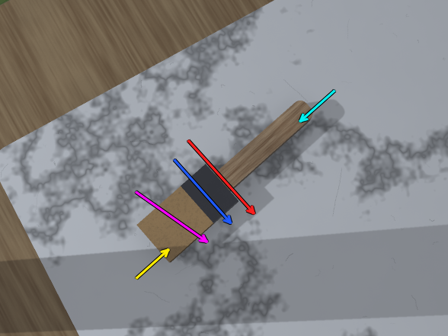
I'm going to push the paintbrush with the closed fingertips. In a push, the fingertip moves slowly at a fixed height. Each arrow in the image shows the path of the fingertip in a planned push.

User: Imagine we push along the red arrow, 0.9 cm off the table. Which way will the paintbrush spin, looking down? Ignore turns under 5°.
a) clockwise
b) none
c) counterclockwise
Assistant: a
